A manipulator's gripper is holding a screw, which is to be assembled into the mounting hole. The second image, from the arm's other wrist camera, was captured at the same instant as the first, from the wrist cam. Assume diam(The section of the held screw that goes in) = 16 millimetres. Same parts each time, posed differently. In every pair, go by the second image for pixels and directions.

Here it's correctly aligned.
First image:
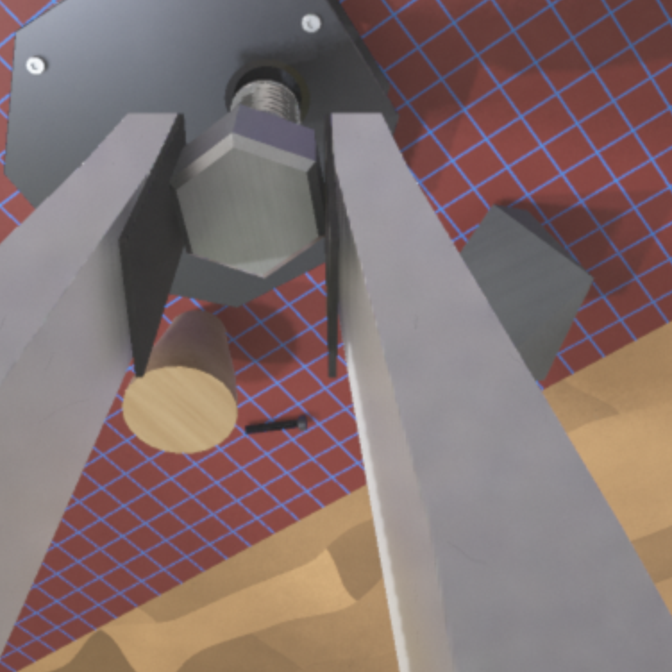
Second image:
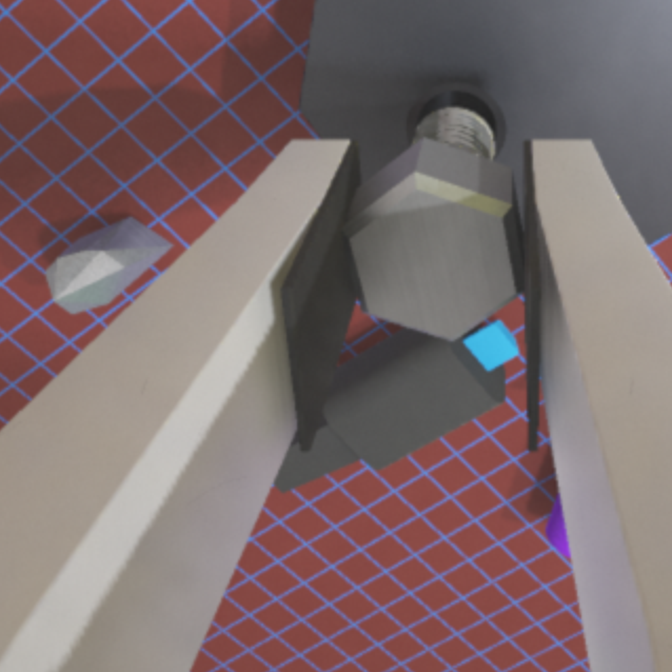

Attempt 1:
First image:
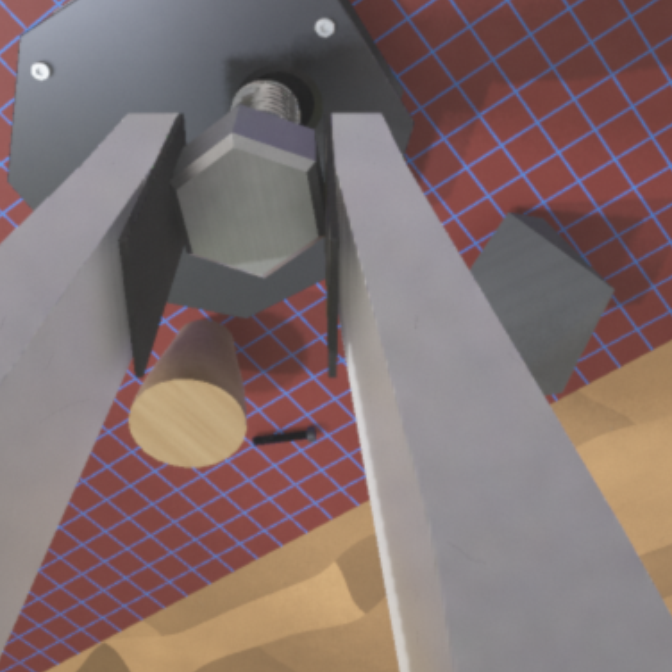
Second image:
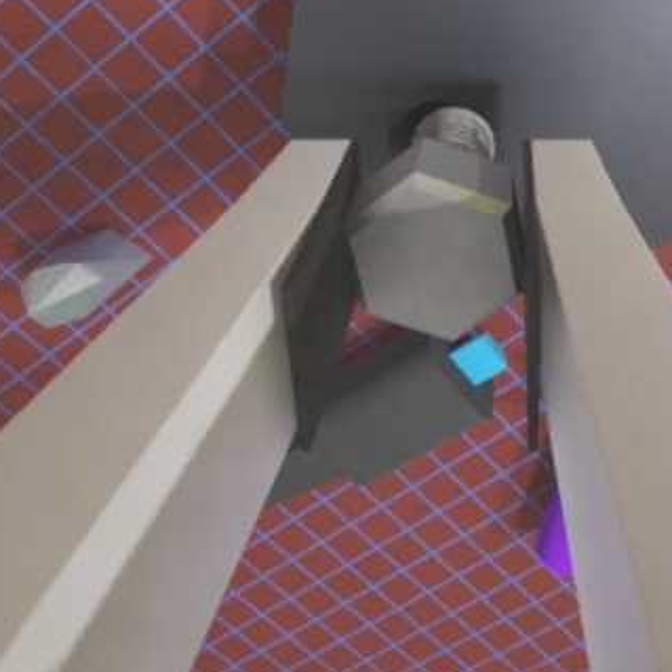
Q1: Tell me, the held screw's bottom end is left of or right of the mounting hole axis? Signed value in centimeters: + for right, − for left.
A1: 0.29
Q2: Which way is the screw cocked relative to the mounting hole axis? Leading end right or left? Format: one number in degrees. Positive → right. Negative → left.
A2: 0.0
